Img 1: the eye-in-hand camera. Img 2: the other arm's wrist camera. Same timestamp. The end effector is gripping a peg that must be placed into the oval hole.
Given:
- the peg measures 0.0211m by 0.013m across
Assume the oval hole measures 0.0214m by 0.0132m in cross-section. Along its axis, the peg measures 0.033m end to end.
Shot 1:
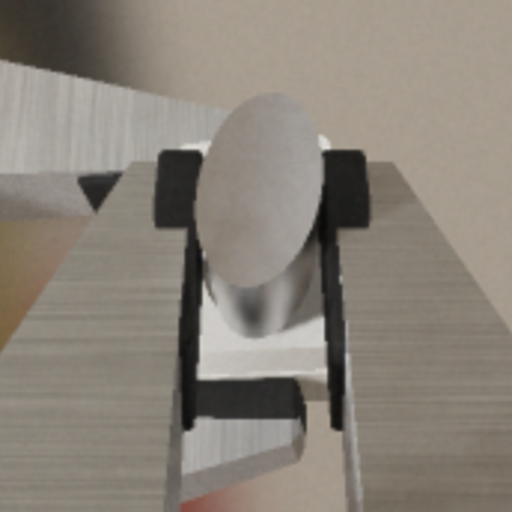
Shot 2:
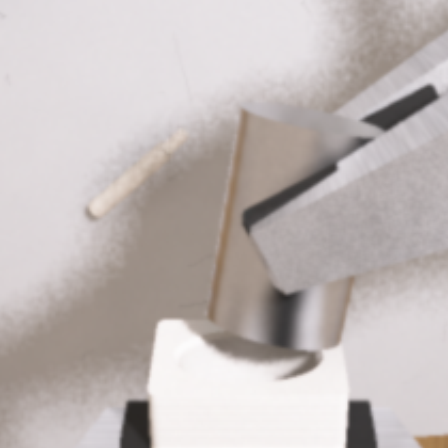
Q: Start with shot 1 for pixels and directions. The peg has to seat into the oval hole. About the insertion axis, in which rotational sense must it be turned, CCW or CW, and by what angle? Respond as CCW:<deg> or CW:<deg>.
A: CCW:13.0
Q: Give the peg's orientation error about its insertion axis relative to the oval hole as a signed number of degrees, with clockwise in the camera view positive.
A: 13.0°
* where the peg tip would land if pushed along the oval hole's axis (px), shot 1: [268, 266]
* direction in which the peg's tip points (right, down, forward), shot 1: [0.03, 0.40, 0.91]
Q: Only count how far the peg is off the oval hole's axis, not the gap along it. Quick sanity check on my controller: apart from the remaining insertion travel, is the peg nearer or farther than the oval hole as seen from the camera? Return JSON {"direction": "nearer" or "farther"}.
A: {"direction": "nearer"}
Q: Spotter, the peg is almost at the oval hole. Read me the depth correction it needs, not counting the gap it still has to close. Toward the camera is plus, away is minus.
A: -4 mm
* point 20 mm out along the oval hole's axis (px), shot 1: [229, 174]
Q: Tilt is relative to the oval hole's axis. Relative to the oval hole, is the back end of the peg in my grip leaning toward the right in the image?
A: Yes
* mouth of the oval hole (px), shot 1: [253, 239]
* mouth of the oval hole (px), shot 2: [248, 355]
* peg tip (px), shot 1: [264, 255]
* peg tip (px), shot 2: [272, 326]
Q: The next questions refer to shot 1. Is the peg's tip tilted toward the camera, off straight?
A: No.
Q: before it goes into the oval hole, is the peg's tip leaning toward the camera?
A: no
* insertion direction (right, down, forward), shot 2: [0.00, 0.87, 0.49]
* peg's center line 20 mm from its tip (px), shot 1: [261, 216]
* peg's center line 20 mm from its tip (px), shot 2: [296, 203]
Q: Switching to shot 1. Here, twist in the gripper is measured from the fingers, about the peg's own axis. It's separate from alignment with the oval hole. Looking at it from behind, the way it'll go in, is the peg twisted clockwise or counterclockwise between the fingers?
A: clockwise
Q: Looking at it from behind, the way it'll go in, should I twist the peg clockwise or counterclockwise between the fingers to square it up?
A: counterclockwise
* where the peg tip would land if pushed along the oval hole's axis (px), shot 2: [272, 348]
